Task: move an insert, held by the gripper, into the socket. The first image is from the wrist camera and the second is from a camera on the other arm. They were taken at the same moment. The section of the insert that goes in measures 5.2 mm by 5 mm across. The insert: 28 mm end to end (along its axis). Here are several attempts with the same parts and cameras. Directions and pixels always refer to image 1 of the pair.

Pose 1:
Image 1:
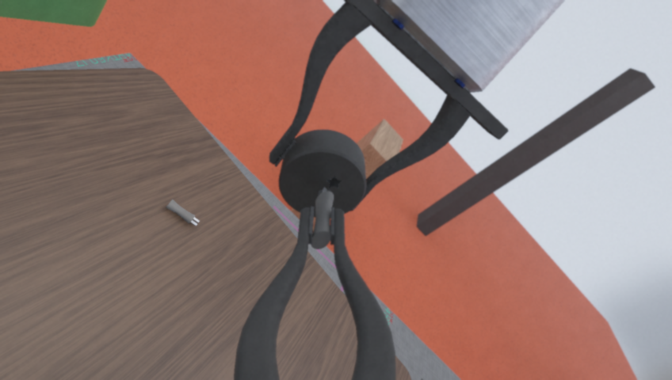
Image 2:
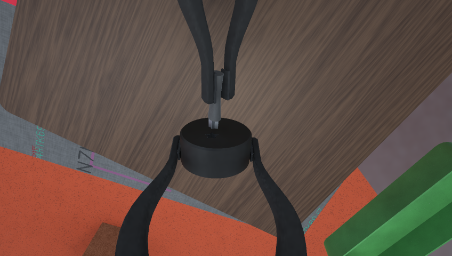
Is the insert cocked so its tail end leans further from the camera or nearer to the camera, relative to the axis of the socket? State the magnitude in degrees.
1° nearer

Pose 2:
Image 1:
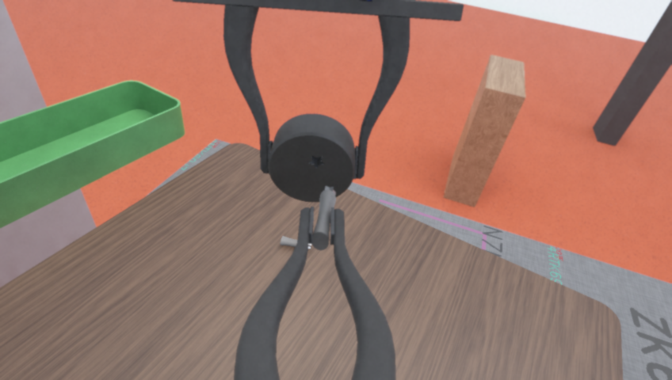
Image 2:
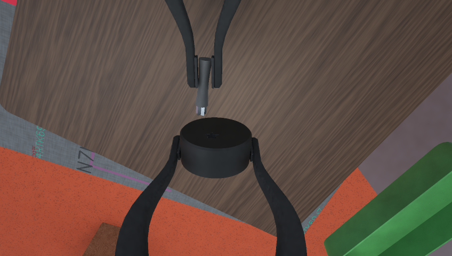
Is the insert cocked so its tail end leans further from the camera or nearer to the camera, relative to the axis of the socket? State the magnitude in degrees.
2° further

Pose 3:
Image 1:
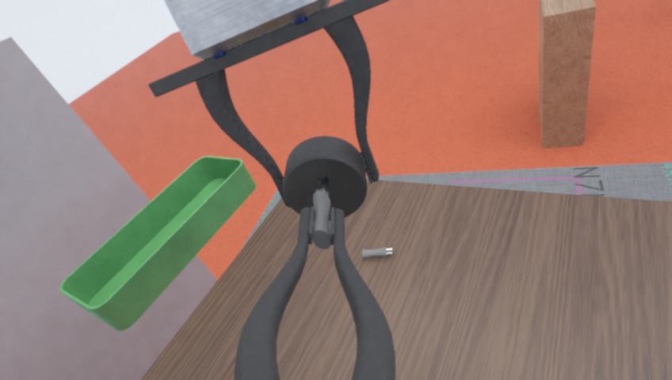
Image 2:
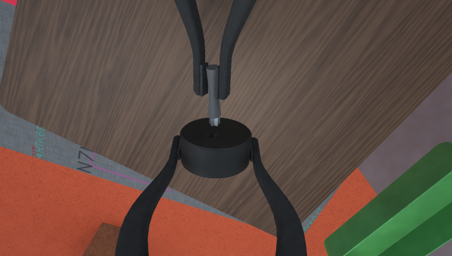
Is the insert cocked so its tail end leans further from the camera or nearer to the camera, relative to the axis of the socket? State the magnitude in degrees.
2° nearer

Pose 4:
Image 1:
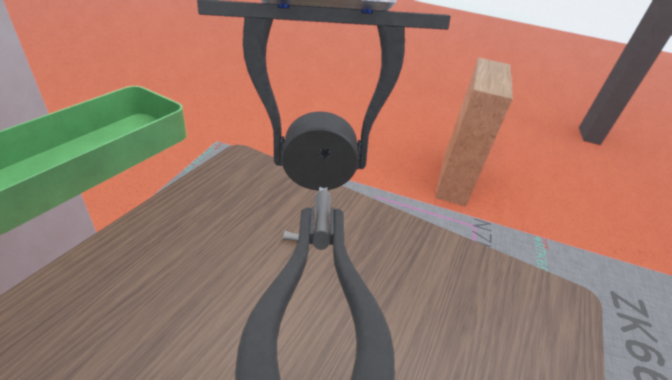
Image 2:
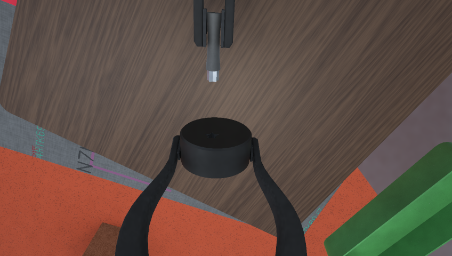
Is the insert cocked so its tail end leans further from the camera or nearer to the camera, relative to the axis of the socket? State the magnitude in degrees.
0°
